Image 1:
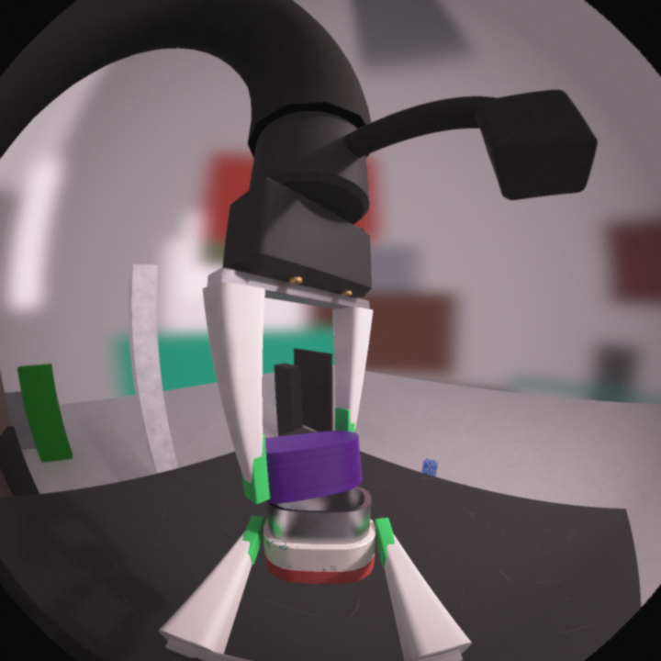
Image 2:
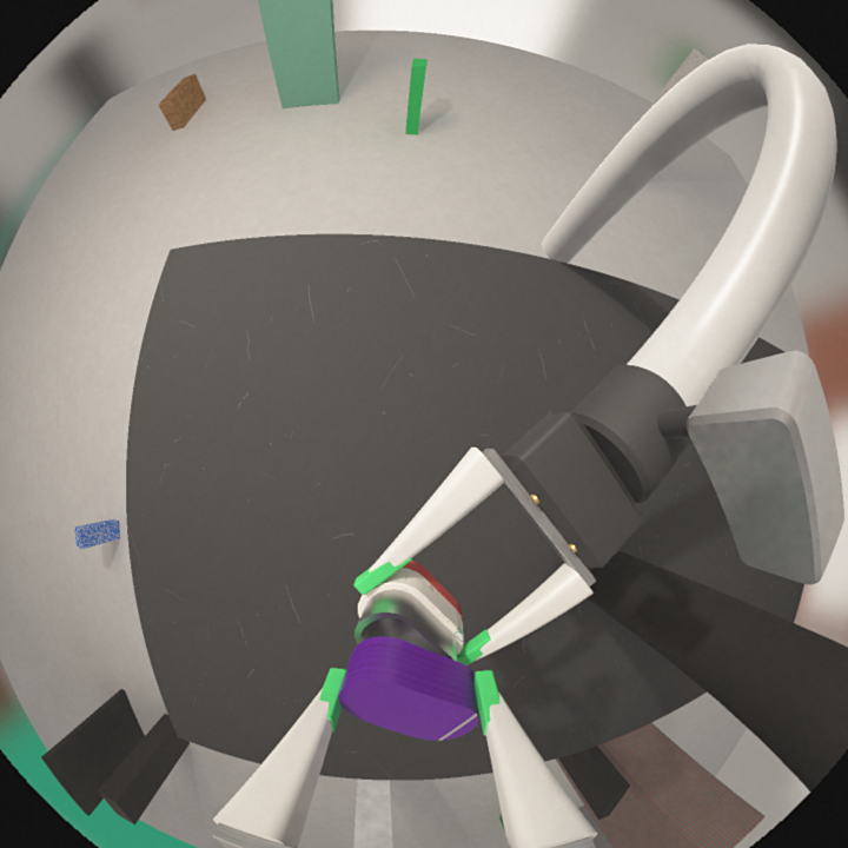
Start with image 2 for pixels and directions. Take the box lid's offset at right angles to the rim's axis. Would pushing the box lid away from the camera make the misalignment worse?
Yes

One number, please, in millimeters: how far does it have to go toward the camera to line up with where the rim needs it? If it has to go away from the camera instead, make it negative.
+3.9 mm

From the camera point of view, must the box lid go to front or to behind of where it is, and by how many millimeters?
To front, 3.9 mm

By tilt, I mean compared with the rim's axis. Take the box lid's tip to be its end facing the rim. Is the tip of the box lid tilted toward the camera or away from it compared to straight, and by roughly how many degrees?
Toward the camera, 6°

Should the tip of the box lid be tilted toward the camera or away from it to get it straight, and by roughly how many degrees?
Away from the camera, 6°

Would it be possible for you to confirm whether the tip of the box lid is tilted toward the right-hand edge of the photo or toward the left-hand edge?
It is tilted toward the left-hand edge.

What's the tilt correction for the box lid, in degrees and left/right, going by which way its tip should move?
2° right

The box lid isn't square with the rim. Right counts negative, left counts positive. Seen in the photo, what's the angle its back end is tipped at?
-2°

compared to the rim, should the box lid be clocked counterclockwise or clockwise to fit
clockwise

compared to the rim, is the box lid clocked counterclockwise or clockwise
counterclockwise

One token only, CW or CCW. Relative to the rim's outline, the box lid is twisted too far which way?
CCW

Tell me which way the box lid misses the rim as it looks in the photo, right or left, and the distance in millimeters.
Right, 4.2 millimeters

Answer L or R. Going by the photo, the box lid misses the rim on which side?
R

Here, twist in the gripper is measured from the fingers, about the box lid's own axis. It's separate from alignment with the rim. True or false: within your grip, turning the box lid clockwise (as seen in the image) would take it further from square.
True

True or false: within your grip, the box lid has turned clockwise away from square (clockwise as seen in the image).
True

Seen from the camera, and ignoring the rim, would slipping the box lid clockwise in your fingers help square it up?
No
